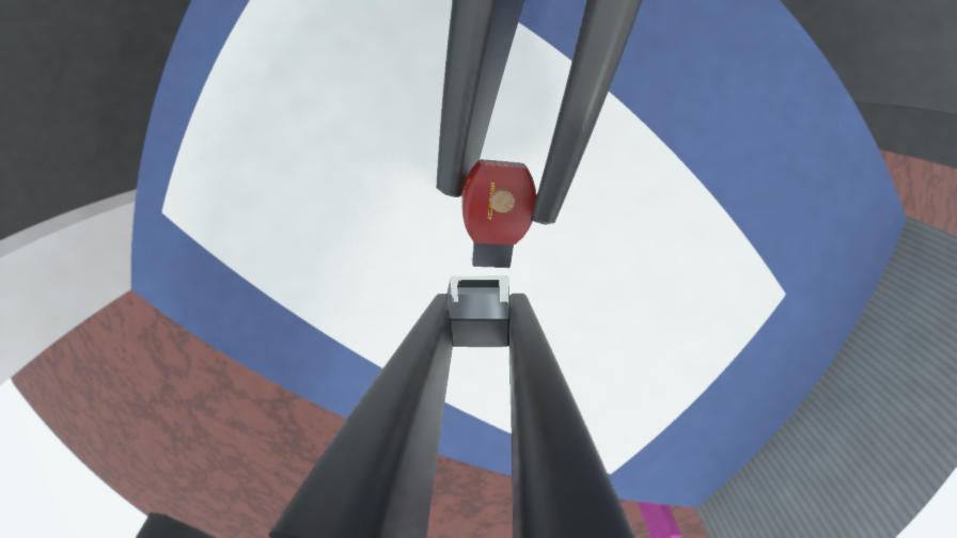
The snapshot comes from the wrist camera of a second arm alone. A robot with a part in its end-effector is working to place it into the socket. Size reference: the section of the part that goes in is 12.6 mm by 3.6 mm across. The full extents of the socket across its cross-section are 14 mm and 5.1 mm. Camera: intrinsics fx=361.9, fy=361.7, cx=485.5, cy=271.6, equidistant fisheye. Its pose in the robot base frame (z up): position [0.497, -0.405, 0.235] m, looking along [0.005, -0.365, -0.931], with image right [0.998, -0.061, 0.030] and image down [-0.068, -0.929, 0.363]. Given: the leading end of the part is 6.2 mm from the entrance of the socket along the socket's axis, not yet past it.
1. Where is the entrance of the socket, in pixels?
(478, 283)
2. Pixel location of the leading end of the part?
(490, 264)
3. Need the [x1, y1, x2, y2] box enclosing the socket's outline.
[456, 279, 499, 287]
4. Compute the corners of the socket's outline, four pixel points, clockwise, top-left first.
(458, 279), (499, 279), (499, 287), (456, 287)
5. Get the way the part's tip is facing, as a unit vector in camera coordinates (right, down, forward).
[-0.10, 0.87, 0.49]
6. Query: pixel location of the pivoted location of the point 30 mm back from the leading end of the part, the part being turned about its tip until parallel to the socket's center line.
(488, 175)
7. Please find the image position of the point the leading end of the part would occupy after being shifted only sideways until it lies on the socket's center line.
(477, 267)
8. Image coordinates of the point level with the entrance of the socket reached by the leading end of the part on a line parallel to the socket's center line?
(491, 281)
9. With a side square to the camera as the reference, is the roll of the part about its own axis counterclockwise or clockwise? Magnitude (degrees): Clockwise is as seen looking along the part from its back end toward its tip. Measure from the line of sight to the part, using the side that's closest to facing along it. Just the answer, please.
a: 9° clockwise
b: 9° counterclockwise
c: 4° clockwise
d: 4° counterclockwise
b
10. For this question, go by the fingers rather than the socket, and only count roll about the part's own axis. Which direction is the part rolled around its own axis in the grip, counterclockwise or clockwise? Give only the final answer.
Counterclockwise
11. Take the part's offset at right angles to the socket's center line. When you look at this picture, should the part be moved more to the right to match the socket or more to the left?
left
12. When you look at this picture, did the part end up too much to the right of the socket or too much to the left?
right
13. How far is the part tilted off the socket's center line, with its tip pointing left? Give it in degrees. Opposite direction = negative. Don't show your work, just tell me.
7
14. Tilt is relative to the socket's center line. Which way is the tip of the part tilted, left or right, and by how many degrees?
Left, 7 degrees
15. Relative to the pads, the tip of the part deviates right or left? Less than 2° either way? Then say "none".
Right
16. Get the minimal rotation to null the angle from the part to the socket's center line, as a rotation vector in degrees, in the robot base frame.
[0, -1, 7]
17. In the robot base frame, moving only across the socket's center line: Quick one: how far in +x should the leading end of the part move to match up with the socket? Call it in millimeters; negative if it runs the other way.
-4
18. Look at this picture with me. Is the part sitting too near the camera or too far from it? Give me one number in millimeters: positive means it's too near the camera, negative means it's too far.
-1 mm
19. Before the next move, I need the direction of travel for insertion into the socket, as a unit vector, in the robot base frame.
[-0.03, -0.99, -0.14]
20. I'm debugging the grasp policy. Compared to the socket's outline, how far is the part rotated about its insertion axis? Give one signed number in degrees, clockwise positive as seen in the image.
-7°
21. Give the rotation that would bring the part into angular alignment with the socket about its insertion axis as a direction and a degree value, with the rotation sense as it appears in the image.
clockwise 7 deg
